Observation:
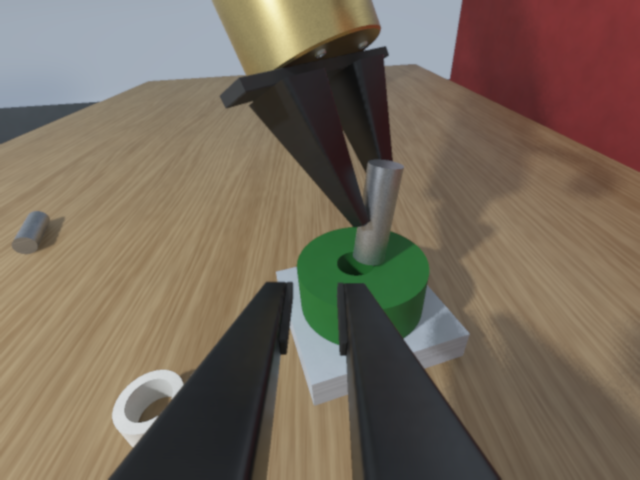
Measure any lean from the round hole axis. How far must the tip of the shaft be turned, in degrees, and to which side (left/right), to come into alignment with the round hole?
7 degrees, right
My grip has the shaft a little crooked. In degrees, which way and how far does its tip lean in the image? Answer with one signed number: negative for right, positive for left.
7°
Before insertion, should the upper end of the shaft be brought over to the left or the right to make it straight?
left
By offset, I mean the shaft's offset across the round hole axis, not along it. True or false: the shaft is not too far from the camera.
False
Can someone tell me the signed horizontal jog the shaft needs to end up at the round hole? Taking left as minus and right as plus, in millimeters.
-8 mm
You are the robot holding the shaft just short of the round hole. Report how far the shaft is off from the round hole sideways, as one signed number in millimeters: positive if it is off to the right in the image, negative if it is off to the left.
+8 mm
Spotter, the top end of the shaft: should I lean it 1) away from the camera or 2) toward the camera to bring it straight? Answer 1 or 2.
2
